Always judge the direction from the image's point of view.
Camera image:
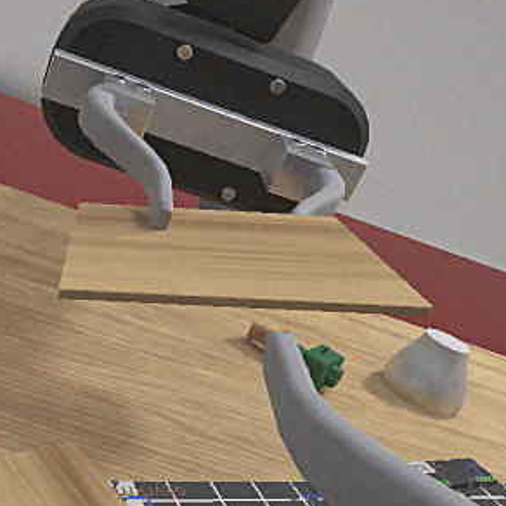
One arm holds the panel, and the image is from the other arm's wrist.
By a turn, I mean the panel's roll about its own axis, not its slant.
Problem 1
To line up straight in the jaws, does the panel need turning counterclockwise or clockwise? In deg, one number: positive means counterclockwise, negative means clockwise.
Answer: -16
